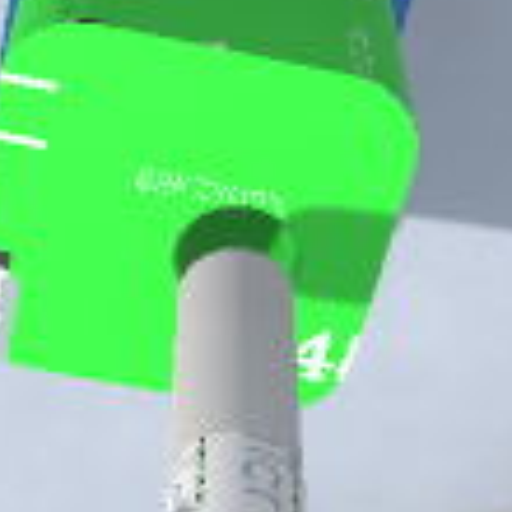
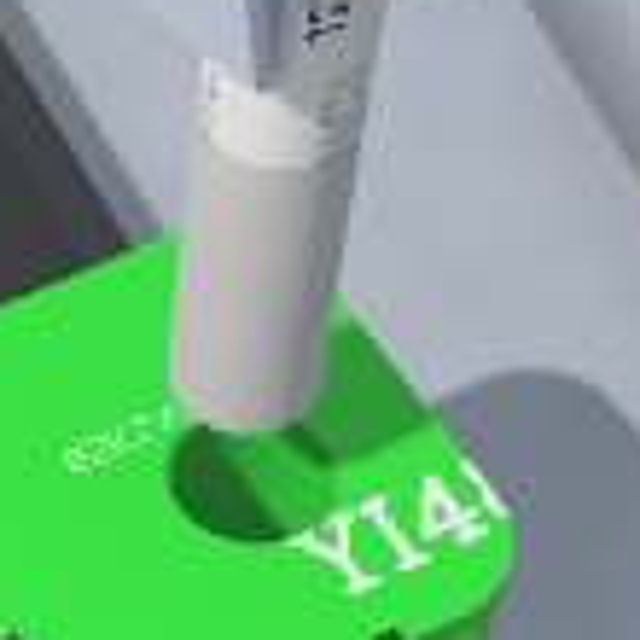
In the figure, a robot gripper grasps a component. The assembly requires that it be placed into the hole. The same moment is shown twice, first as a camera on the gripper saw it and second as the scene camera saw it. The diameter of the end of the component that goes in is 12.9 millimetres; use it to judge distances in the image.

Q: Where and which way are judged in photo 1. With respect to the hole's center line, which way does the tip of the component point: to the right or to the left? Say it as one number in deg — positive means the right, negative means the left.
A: 0

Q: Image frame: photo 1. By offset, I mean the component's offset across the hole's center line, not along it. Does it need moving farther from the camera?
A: Yes.

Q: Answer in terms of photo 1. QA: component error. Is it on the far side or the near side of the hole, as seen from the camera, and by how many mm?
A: Near side, 2 mm

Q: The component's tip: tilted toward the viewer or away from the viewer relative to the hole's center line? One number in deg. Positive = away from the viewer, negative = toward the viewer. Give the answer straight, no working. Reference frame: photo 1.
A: 0
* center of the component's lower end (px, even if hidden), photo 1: [236, 292]
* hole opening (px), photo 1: [237, 260]
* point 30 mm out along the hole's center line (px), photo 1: [236, 420]
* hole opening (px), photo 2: [254, 472]
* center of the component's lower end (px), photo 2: [243, 380]
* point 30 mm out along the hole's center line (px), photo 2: [287, 238]
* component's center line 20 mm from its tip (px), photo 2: [265, 218]
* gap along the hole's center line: 10 mm
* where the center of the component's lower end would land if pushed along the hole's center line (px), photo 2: [233, 456]
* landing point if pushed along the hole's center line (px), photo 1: [236, 243]
